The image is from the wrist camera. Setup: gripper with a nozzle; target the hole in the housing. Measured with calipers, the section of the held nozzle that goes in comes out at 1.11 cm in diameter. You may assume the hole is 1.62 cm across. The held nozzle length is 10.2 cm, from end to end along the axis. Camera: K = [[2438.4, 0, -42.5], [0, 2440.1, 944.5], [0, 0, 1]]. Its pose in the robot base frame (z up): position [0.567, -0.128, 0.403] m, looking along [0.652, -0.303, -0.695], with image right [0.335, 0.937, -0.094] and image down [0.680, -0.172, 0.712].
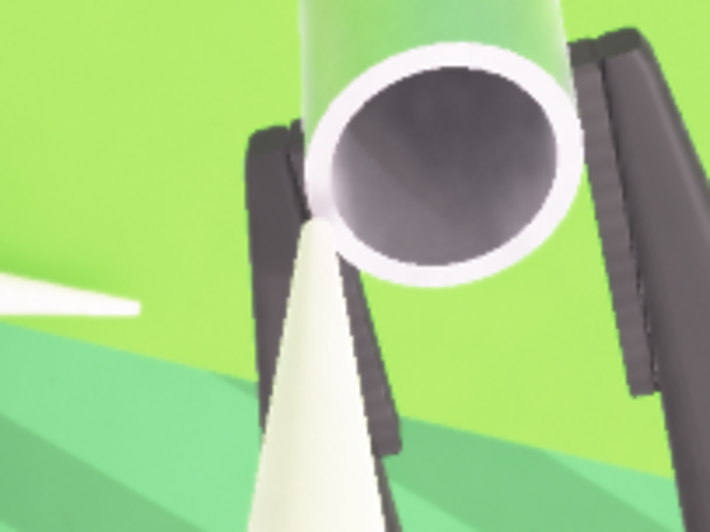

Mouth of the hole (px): (443, 169)
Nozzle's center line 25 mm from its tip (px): (315, 446)
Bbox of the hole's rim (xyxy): [330, 67, 557, 265]
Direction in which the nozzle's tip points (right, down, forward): [0.10, -0.76, 0.64]
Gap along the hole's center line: 2 mm
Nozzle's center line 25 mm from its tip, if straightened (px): (325, 444)
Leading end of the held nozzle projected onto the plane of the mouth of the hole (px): (316, 218)
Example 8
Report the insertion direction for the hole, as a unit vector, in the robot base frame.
[-0.07, 0.00, -1.00]
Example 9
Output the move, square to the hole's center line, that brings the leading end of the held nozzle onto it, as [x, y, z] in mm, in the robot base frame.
[-1.2, 9.7, 0.1]
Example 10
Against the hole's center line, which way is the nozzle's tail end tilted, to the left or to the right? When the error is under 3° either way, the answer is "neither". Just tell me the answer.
neither
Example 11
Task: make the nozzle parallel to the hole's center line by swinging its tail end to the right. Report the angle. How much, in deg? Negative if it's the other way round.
+1
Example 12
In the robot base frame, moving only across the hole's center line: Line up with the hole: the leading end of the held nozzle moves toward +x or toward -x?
-x
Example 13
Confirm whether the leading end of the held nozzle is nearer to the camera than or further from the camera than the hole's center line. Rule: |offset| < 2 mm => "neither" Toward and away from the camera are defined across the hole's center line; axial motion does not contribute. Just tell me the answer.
Further
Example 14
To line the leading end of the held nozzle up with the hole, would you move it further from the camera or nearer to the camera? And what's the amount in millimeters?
Nearer, 3 mm
